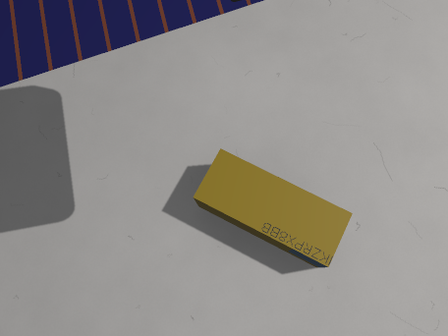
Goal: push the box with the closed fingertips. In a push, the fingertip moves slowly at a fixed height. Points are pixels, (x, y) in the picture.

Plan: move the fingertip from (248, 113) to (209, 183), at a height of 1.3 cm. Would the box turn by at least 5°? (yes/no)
yes

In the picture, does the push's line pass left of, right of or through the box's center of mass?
Left of it

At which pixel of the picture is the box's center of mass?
(270, 209)

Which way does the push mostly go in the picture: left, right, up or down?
down
